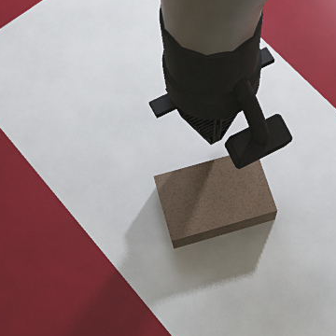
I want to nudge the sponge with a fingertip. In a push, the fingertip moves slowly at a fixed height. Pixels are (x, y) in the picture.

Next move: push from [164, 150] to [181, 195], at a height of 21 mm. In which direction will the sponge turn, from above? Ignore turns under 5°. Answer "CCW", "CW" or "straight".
CCW
